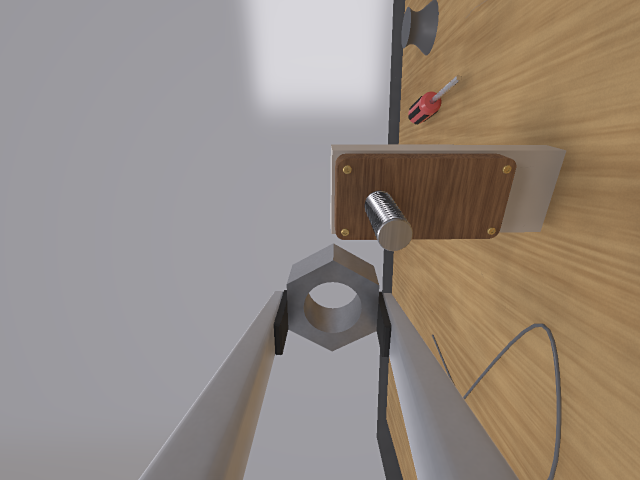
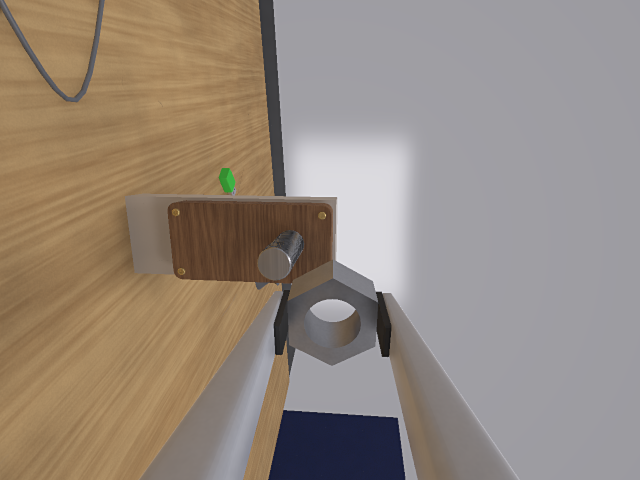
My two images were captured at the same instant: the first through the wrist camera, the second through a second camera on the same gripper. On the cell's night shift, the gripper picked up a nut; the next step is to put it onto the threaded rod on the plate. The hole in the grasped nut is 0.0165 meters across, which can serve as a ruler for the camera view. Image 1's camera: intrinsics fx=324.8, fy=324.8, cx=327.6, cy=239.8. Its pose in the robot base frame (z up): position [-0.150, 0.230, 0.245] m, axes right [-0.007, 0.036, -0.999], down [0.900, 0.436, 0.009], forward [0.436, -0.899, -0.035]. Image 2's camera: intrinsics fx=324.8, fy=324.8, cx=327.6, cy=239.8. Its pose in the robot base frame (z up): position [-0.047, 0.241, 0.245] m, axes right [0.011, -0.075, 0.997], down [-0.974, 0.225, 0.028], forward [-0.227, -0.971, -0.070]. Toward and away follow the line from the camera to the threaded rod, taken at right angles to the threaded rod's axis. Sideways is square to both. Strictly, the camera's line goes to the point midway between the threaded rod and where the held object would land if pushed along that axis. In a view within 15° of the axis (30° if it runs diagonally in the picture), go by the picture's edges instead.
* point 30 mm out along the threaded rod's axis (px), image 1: (414, 272)
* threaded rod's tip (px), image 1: (395, 235)
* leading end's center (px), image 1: (332, 286)
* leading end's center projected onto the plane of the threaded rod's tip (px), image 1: (328, 236)
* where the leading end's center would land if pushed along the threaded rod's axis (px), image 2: (337, 266)
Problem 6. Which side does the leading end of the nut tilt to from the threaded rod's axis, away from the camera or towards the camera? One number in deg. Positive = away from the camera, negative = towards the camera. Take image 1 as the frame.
7
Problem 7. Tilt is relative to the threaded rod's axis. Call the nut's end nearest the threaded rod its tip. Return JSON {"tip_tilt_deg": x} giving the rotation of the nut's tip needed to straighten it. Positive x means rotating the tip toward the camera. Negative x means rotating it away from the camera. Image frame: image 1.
{"tip_tilt_deg": 7}
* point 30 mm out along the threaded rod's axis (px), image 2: (253, 289)
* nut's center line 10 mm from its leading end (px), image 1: (332, 301)
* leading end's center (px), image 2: (332, 300)
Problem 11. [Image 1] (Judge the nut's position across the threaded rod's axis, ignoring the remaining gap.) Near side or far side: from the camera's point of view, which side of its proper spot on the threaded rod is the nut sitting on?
Near side
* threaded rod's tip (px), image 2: (273, 264)
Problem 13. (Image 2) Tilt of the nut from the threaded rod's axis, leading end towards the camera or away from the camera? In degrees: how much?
towards, 5 deg
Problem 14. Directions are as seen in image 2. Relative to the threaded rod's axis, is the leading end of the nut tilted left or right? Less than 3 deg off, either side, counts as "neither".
left
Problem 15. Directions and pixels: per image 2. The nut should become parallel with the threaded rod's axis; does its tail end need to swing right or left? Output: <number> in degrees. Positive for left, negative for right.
6
